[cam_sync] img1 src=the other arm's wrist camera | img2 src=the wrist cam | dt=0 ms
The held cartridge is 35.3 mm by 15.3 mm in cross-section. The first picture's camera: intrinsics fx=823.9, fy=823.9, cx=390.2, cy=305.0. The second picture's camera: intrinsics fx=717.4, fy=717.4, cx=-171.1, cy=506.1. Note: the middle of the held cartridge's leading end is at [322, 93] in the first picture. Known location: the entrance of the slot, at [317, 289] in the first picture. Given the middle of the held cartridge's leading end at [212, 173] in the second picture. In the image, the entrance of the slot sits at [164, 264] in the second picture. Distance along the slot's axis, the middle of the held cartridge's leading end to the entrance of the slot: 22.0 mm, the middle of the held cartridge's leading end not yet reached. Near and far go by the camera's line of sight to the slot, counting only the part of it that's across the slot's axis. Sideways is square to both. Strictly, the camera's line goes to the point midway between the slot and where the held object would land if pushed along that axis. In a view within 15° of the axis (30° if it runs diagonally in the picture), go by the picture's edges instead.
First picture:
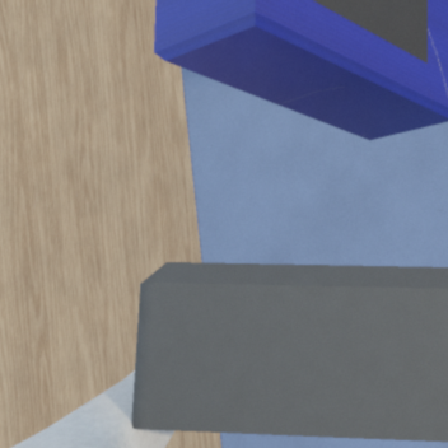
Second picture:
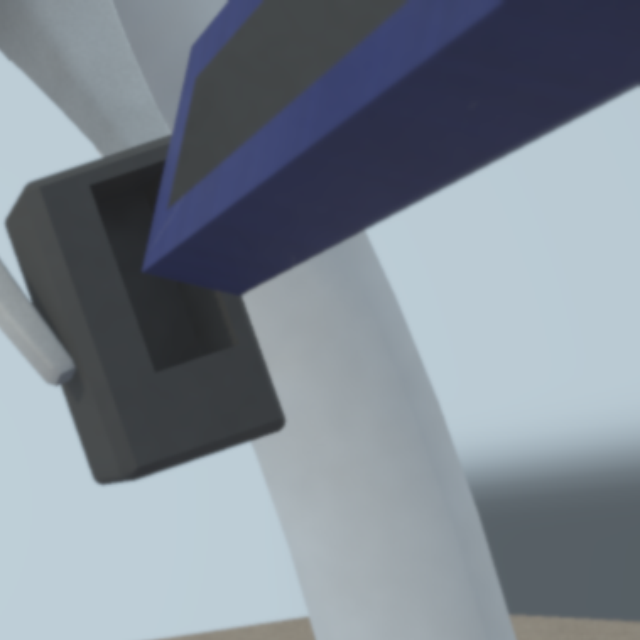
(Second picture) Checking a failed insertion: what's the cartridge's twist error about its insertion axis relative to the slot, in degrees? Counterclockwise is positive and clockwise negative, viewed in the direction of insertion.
-32°
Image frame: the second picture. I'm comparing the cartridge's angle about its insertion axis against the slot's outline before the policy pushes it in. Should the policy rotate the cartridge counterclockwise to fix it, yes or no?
Yes.
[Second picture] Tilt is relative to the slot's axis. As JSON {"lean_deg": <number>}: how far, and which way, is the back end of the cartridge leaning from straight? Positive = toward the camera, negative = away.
{"lean_deg": -2}
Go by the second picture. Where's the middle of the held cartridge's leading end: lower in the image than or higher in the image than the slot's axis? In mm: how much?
Higher, 6 mm
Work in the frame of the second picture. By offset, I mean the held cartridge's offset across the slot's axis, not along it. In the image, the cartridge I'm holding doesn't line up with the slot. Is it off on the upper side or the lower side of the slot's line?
upper
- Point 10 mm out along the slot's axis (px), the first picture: [321, 208]
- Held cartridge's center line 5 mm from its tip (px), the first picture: [323, 52]
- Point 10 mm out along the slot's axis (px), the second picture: [192, 243]
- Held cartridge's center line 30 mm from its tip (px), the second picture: [368, 39]
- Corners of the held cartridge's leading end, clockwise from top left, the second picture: [192, 56], [277, 78], [232, 291], [145, 270]
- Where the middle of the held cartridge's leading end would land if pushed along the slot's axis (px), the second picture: [147, 232]
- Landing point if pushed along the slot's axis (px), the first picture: [314, 283]
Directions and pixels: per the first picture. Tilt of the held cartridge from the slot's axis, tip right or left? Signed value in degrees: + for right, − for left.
+2
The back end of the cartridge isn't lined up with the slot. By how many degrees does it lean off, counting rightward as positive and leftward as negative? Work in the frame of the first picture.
-2°
